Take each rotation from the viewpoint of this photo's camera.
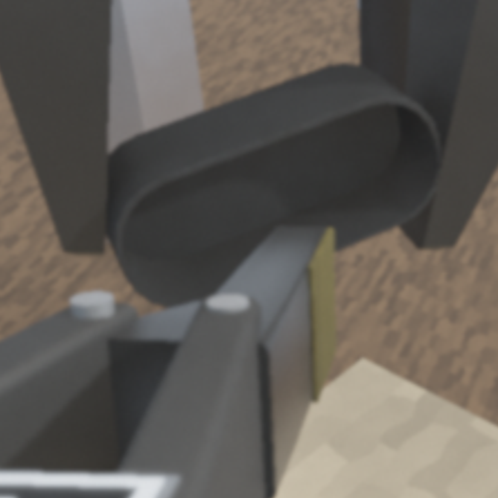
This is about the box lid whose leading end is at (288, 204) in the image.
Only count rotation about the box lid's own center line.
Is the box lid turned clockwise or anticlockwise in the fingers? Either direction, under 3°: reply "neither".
anticlockwise
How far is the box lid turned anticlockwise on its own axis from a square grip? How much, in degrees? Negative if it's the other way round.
21.9
